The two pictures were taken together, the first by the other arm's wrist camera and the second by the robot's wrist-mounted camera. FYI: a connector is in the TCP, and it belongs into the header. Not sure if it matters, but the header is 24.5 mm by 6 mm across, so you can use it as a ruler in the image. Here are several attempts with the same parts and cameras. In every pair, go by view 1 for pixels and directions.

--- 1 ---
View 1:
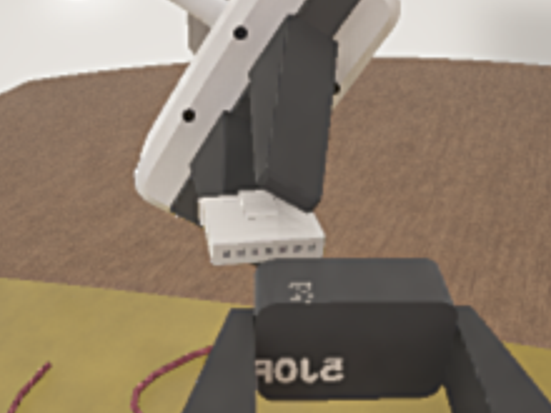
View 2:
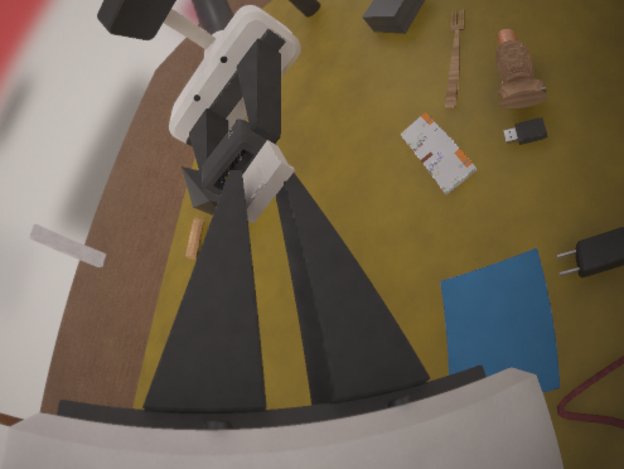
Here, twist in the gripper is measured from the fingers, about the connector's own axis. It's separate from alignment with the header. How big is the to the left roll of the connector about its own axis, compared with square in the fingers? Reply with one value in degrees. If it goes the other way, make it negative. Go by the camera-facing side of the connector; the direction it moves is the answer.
31
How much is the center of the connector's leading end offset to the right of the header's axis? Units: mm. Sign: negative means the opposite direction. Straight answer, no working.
-14
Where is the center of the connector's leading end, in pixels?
(269,251)
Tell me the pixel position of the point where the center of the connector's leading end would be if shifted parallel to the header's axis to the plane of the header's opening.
(271,287)

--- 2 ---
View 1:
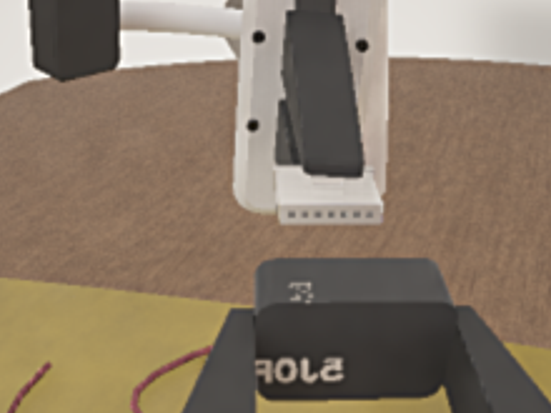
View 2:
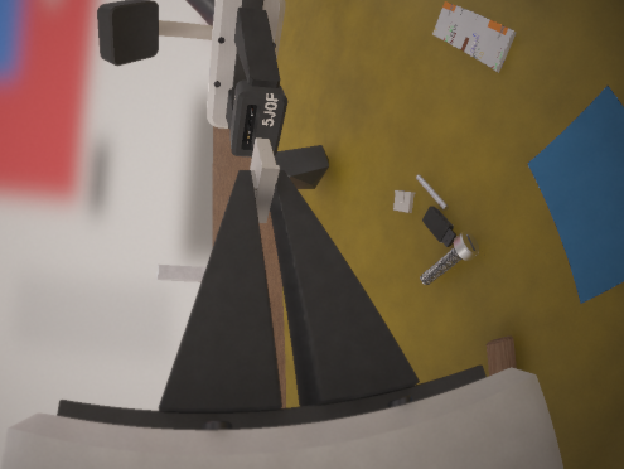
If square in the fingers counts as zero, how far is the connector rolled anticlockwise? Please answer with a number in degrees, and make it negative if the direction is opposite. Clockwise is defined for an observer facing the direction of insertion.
-4
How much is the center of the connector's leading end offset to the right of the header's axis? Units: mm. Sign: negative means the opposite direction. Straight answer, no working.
0
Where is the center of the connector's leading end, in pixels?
(331,214)
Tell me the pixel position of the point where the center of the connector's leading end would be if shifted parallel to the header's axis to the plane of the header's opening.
(346,285)
